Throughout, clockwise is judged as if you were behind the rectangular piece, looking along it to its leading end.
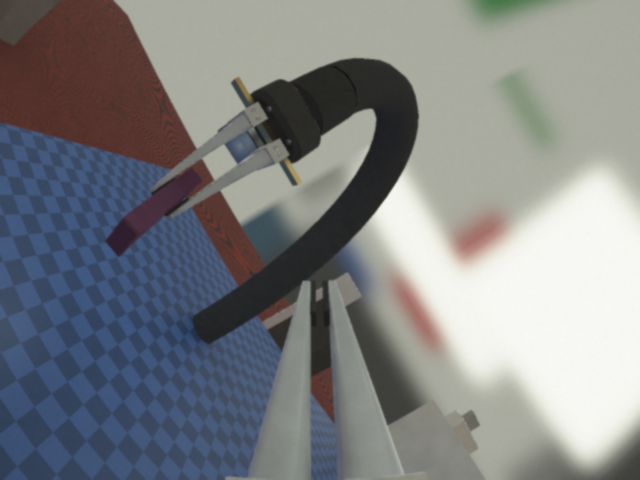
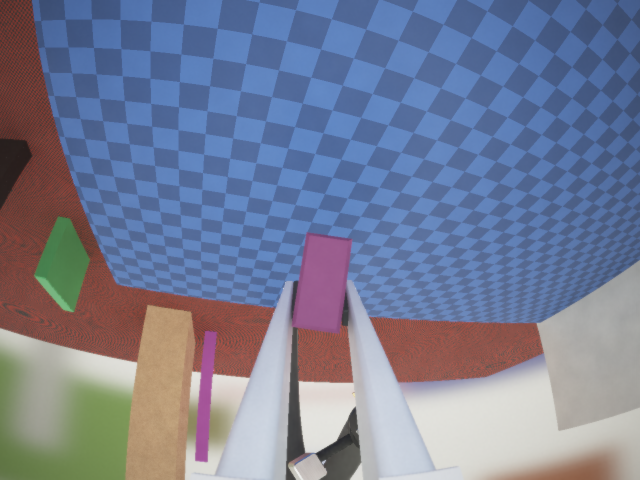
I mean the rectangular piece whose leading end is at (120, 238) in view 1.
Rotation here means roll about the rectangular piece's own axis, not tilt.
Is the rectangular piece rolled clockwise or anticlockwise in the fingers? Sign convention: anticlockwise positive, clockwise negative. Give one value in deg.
-9
